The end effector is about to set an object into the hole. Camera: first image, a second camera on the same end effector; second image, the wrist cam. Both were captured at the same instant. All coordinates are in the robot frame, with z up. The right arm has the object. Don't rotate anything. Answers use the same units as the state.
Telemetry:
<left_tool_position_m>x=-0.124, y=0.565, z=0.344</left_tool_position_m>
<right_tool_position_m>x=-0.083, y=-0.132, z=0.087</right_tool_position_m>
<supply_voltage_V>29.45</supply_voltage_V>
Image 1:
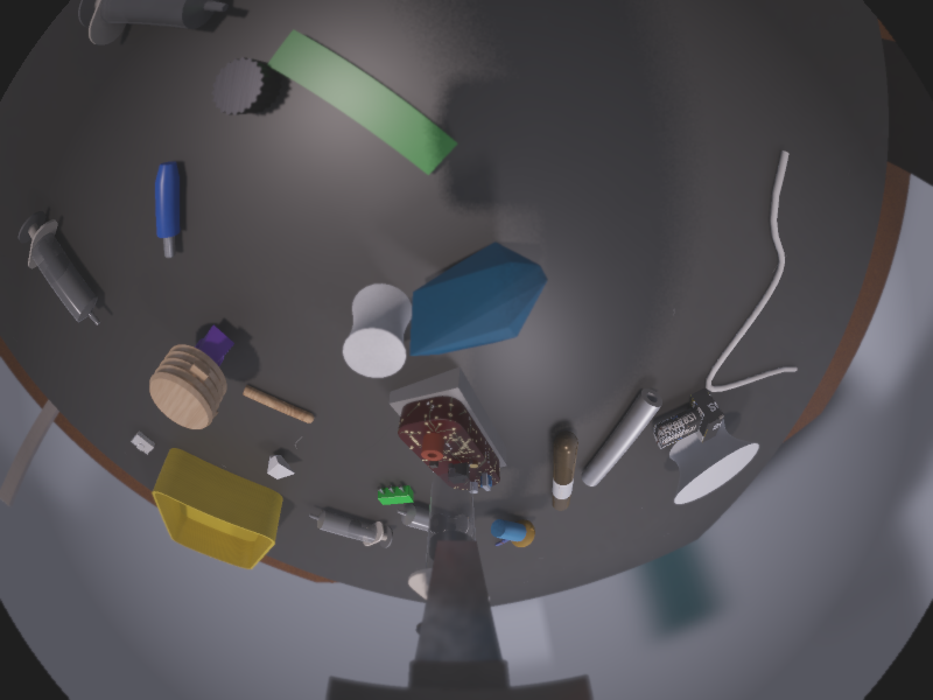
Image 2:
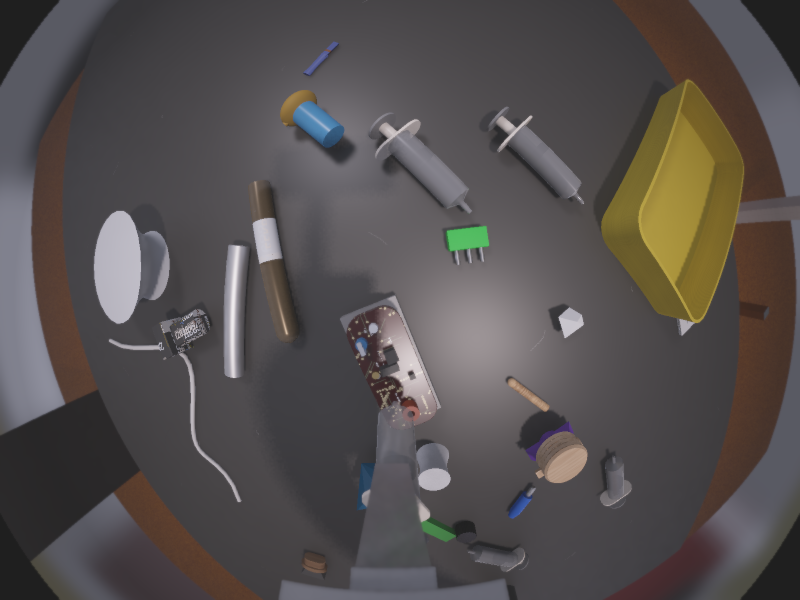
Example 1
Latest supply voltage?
29.45 V
